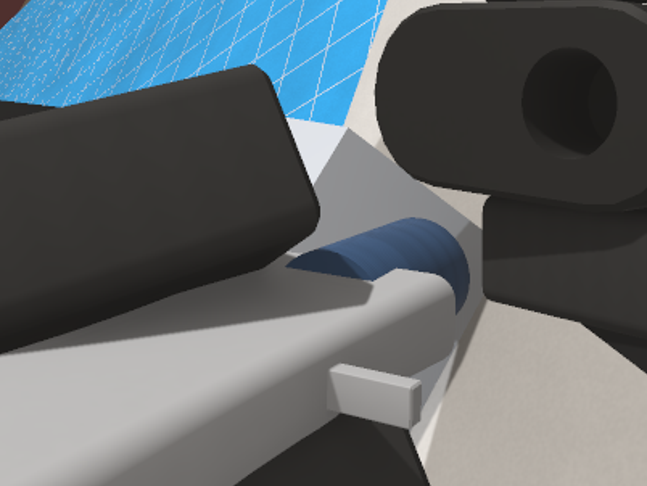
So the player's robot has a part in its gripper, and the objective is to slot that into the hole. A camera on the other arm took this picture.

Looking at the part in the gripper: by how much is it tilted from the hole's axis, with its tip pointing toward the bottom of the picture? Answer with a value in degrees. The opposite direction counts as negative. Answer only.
-5
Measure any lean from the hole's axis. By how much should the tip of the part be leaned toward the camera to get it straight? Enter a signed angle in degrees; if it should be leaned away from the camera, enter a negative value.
18°
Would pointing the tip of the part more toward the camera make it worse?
No
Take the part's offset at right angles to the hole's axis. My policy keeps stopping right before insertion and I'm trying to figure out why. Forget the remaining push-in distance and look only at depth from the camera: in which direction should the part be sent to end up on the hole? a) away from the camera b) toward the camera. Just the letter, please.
b
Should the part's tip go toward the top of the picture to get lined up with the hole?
yes
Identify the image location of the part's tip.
[420, 271]
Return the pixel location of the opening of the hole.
[567, 103]
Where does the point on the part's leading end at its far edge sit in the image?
[372, 275]
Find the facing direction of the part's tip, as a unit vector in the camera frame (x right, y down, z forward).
[0.49, -0.04, 0.87]
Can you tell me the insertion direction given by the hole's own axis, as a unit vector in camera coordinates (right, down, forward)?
[0.74, -0.01, 0.68]
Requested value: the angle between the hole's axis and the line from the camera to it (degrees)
34°
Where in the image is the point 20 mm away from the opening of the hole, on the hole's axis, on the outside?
[372, 106]
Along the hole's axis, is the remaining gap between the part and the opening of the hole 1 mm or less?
no
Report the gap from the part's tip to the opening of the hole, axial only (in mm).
13.6 mm
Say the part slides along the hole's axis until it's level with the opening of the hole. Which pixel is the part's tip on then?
[543, 248]
